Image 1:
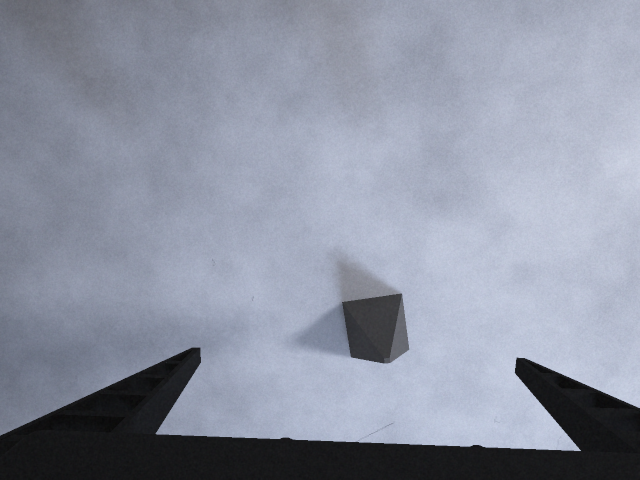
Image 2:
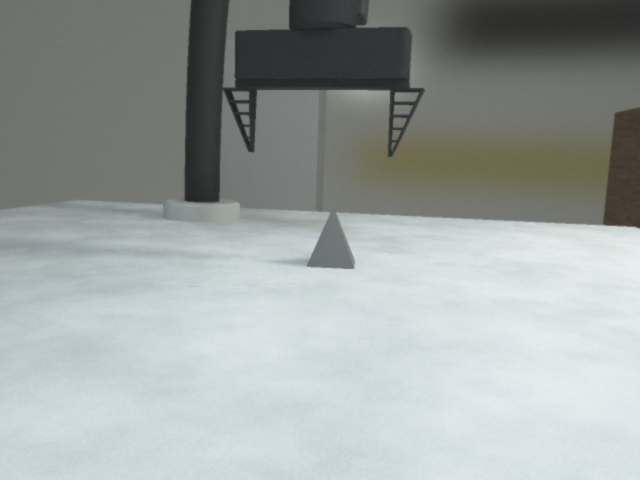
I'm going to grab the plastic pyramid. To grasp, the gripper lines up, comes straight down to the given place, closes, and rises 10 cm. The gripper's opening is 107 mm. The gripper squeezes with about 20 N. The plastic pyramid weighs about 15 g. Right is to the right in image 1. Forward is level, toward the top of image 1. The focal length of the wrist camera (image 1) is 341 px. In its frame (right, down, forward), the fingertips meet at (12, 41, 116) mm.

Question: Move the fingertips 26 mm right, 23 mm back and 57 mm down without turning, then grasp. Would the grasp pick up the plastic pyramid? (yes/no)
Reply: yes
